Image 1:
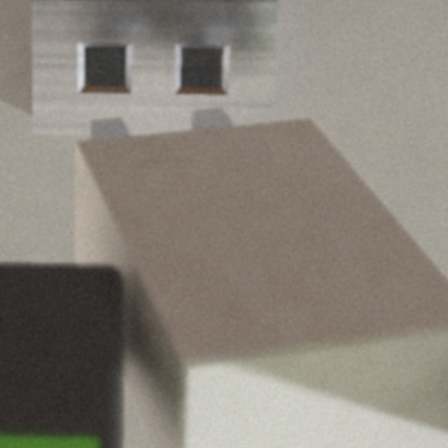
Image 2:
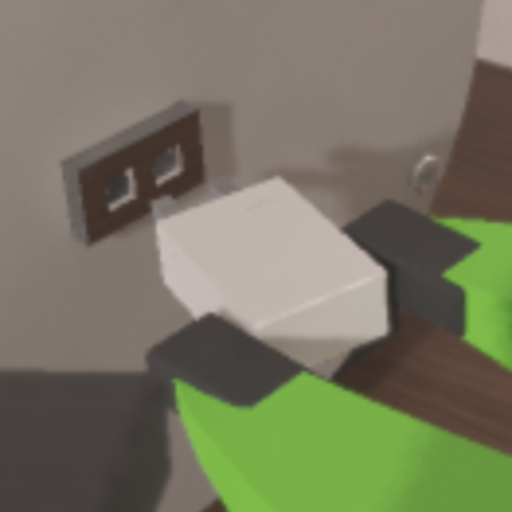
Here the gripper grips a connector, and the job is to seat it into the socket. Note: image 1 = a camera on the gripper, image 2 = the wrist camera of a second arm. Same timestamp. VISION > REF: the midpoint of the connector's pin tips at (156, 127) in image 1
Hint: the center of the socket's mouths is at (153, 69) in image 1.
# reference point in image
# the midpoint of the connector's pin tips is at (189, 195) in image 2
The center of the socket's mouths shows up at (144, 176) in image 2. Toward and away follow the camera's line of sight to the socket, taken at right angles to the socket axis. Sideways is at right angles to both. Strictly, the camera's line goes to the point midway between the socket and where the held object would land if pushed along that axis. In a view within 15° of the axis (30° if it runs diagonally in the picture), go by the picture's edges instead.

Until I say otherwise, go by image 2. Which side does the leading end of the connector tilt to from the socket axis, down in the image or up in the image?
Up

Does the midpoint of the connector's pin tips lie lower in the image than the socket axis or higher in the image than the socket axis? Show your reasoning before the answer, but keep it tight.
Leading end at (189, 195), socket at (144, 176)
Gap along the axis ≈ 9.2 mm
Pushed straight in, it lands at (143, 170)
Its miss has a component of 5.1 px up in the image
Scale that way ≈ 7.61 px/mm
Offset = 5.1 / 7.61 = 0.7 mm
Answer: Higher

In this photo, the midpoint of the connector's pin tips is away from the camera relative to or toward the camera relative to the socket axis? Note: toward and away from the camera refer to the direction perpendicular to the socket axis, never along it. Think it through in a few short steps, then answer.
Image 2: leading end at (189, 195), socket at (144, 176)
Image 1: leading end at (156, 127), socket at (153, 69)
Let g be the gap along the axis, d the offset away from image 2's camera, and s the offset downward in image 2
s ≈ -0.7 mm
In image 2 it looks 6.1 mm out along the axis: 0.73 g + 0.68 d = 6.1
In image 1 it looks 4.5 mm out along the axis: 0.38 g - 0.73 d - 0.56 s = 4.5
Solving: g = 9.2 mm, d = -0.9 mm
Answer: Toward

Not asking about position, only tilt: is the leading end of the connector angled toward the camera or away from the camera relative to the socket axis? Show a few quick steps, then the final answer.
Leading end at (189, 195)
30 mm back along its center line: (302, 308)
If it were straight, that would be at (354, 289)
The difference has a component of 28.1 px toward the camera
At about 4.9 px/mm, that's 28.1 / 4.9 = 5.7 mm
Its rear end leans asin(5.7 / 30) = 11° that way, so its leading end points away from the camera
Answer: Away
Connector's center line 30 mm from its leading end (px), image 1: (297, 358)
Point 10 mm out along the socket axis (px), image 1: (156, 118)
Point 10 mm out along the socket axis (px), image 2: (194, 204)
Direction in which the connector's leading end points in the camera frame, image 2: [-0.59, -0.38, 0.71]
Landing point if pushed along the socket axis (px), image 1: (154, 81)
